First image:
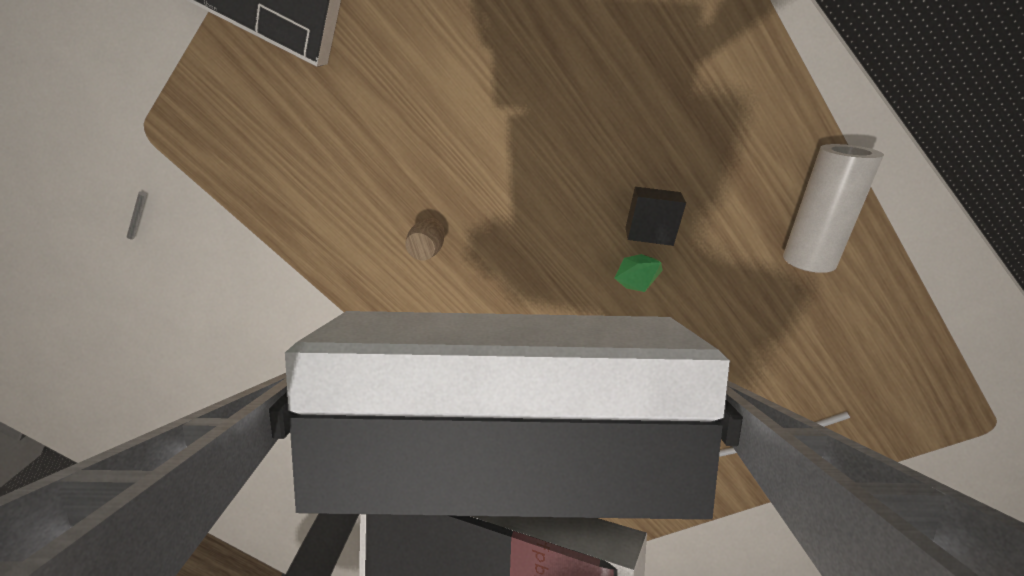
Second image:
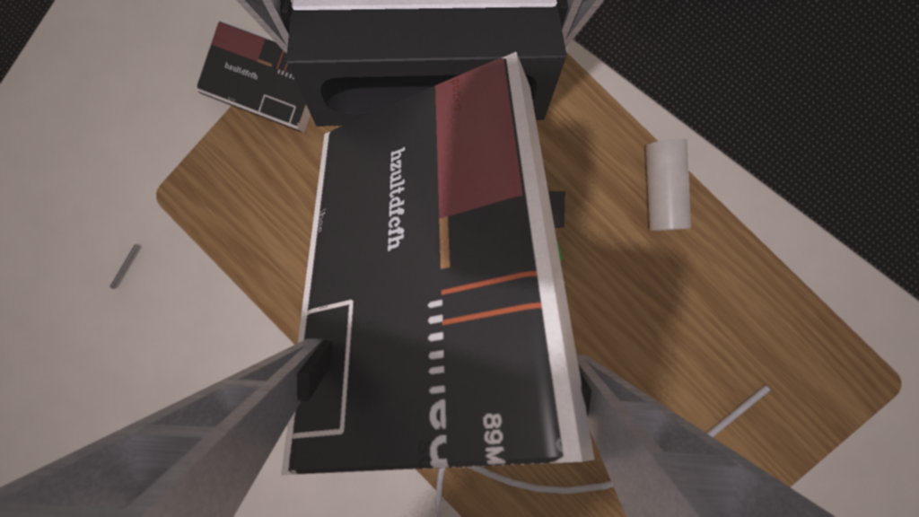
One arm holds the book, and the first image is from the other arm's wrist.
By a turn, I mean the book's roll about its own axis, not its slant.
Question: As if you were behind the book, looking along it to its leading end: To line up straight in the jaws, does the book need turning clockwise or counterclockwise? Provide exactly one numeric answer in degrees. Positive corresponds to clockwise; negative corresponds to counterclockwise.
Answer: 28
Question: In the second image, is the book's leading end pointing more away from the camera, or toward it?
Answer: away
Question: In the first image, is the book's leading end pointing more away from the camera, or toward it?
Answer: toward
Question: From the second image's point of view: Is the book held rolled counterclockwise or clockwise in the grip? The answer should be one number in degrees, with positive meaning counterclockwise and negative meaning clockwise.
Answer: 28
